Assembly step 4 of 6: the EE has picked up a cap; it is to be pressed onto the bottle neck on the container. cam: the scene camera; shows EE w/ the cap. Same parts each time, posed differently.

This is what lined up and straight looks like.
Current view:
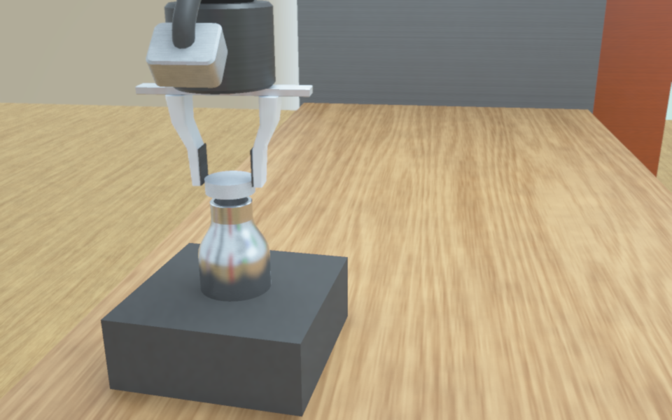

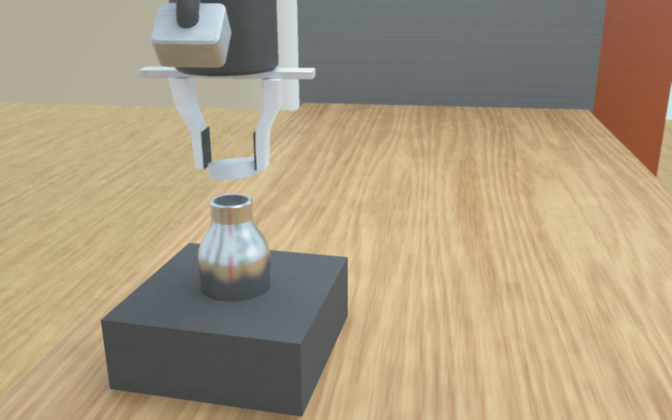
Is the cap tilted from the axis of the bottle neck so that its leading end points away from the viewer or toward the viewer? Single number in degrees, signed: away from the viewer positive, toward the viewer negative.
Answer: -8
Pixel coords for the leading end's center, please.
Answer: (234, 175)
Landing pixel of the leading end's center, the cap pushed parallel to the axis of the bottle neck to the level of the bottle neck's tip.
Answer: (235, 198)

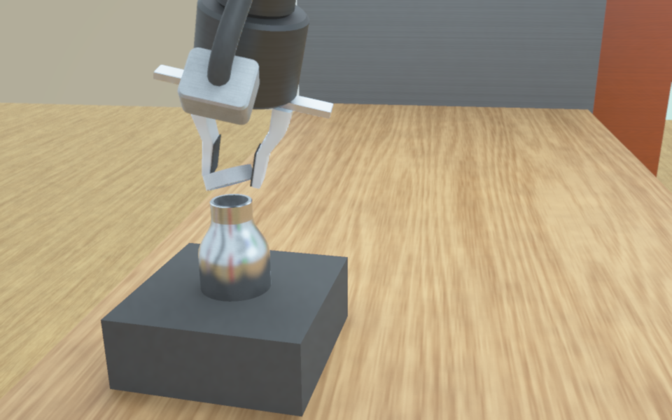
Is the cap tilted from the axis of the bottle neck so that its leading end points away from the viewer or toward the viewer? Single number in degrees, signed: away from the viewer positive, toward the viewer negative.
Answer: -20
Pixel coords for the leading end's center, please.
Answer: (230, 184)
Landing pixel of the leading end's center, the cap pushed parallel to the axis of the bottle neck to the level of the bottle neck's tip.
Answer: (231, 198)

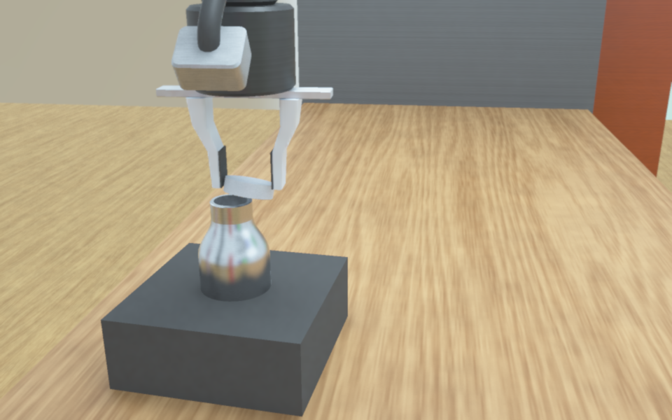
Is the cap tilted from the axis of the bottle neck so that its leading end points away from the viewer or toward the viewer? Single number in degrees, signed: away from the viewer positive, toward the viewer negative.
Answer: -10
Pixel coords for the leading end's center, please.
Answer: (248, 194)
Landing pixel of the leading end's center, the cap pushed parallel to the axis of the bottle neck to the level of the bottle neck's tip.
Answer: (248, 200)

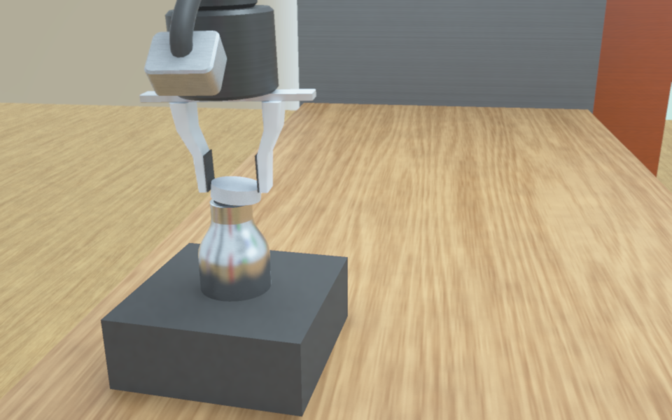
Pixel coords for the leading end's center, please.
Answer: (235, 197)
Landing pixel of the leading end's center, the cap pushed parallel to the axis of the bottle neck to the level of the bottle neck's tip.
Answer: (235, 201)

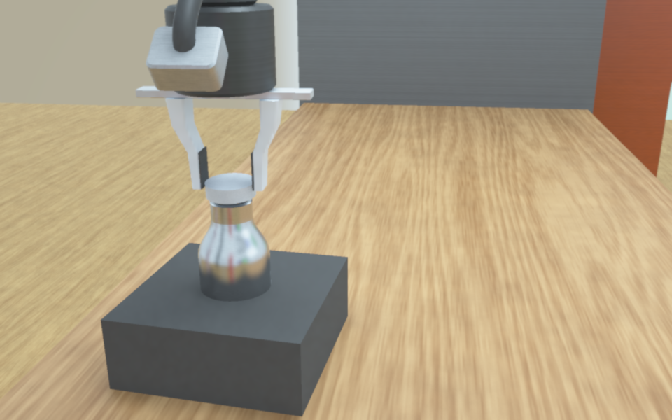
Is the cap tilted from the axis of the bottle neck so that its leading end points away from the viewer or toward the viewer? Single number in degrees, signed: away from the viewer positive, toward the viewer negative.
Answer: +3
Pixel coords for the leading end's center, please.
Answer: (231, 195)
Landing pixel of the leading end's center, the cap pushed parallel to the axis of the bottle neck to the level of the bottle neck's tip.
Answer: (231, 201)

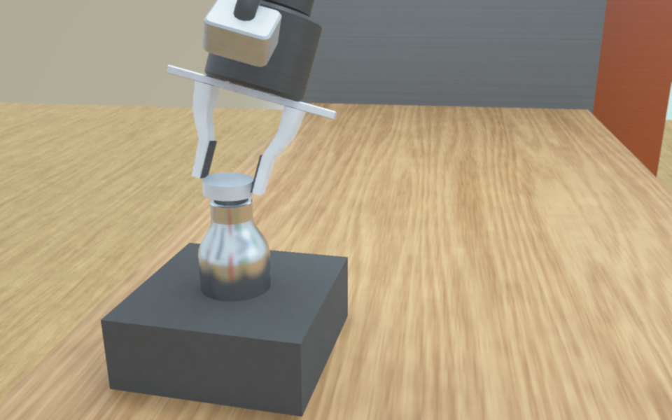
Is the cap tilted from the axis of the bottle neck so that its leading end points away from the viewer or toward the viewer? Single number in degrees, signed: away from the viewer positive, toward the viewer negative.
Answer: 0
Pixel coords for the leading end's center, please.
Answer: (228, 193)
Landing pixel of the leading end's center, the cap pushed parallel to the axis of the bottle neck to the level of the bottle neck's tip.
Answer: (229, 202)

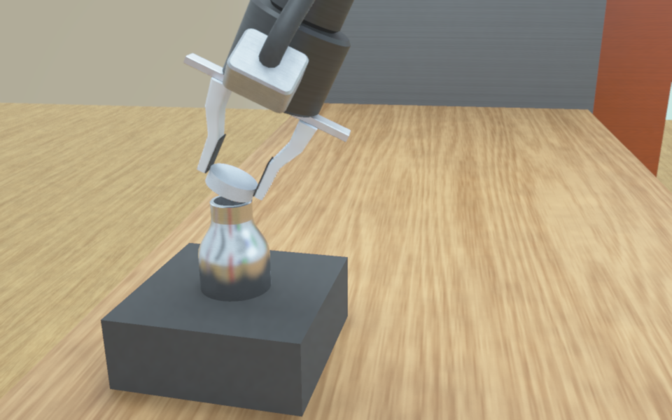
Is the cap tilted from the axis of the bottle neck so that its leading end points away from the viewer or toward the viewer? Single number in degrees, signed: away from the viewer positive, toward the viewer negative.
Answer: +8
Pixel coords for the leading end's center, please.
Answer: (229, 189)
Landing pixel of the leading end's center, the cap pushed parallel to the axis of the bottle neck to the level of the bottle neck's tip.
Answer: (229, 201)
